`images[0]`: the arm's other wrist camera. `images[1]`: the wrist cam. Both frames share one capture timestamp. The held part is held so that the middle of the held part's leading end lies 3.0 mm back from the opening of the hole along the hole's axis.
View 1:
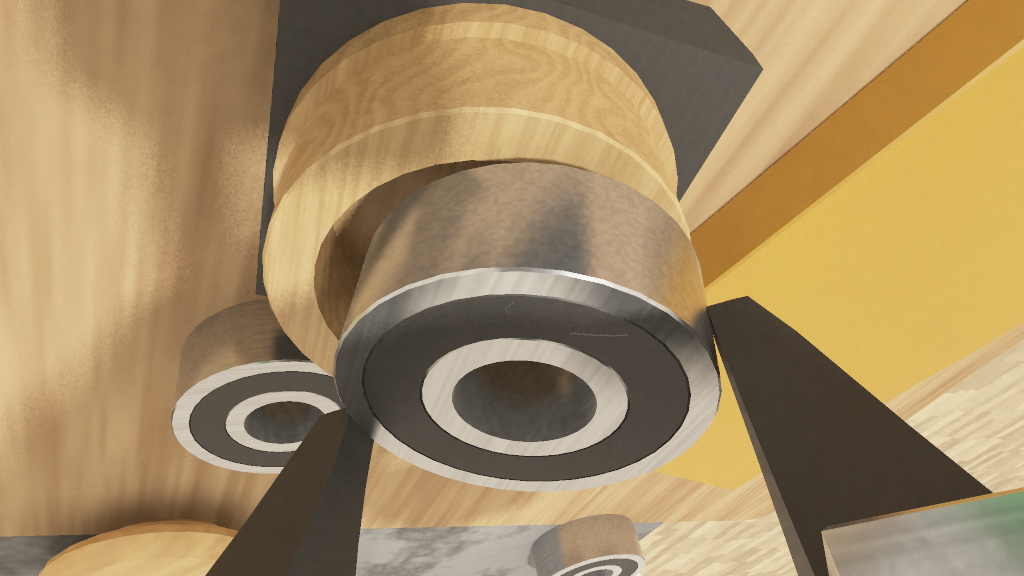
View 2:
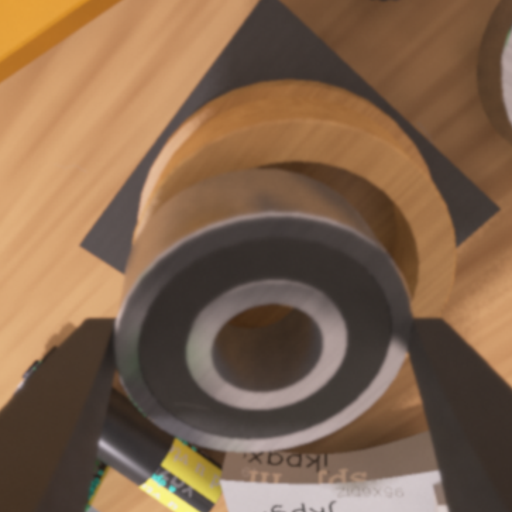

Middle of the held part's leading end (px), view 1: (530, 299)
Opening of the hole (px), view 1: (481, 297)
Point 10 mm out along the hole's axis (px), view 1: (483, 352)
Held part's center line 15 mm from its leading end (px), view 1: (524, 392)
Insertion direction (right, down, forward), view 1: [-0.06, -0.71, 0.70]
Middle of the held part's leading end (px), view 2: (254, 289)
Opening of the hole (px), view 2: (292, 282)
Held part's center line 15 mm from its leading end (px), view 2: (266, 343)
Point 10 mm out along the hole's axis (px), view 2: (296, 313)
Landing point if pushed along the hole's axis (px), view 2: (254, 281)
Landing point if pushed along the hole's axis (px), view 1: (529, 284)
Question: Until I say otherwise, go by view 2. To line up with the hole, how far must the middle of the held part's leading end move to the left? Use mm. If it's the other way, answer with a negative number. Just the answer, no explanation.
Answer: -6.9
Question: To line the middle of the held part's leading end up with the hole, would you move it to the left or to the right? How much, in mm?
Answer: Right, 6.9 mm
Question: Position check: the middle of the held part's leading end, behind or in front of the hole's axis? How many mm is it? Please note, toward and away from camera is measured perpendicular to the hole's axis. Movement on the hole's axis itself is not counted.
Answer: In front, 0.7 mm
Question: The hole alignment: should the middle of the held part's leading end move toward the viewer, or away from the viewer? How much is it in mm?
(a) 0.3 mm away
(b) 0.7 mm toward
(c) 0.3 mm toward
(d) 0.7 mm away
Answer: d
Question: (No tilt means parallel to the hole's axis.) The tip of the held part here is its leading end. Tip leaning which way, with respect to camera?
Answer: Toward the camera.
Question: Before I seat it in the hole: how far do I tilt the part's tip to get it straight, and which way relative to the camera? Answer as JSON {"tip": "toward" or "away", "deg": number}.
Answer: {"tip": "away", "deg": 2}
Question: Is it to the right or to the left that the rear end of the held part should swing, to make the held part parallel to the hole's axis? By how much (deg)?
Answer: Left, 7°
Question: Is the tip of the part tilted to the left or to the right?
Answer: The tip is tilted to the left.
